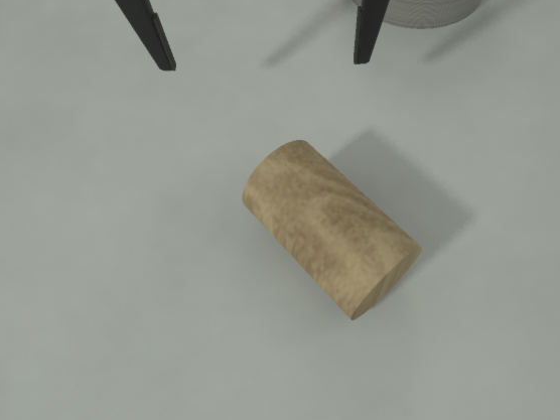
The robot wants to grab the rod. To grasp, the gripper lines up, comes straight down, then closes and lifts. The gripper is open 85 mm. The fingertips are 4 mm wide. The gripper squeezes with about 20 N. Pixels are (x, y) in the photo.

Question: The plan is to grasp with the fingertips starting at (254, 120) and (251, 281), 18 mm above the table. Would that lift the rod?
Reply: No
